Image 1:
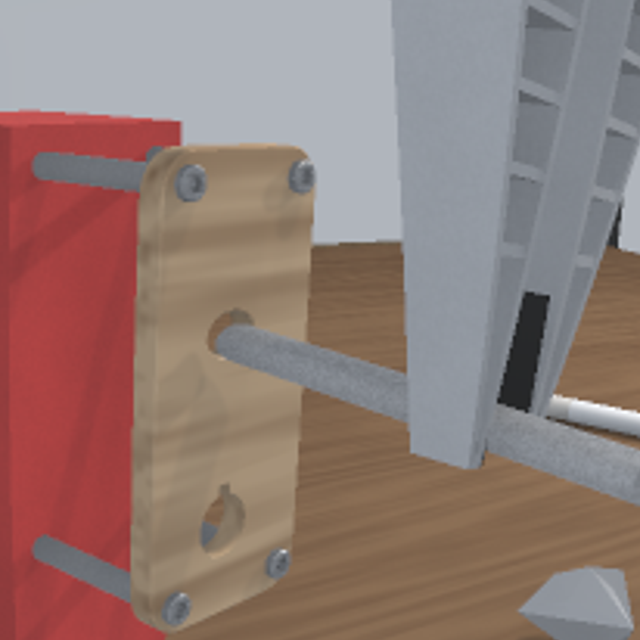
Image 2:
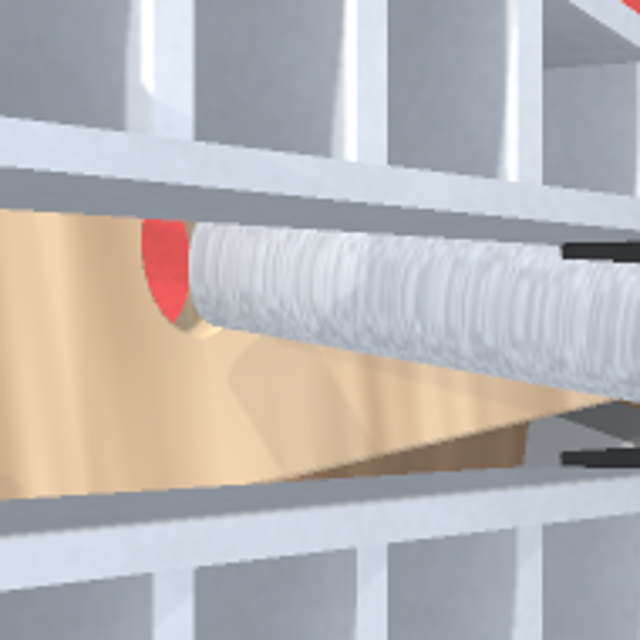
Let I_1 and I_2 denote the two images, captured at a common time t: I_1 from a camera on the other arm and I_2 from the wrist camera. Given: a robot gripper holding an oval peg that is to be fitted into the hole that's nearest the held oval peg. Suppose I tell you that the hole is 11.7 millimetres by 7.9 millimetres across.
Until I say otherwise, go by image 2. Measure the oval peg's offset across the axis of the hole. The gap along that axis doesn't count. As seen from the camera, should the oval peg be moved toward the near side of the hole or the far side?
near
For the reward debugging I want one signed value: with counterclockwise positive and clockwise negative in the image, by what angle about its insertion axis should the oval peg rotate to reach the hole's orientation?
8.0°
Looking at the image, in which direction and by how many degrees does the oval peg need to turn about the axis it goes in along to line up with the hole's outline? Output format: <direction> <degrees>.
counterclockwise 8.0
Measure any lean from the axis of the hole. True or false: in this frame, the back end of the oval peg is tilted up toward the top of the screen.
False
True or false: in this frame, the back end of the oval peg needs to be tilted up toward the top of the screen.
True
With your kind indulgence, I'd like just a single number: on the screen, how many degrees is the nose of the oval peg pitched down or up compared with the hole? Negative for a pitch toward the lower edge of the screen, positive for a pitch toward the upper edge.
+8.1°
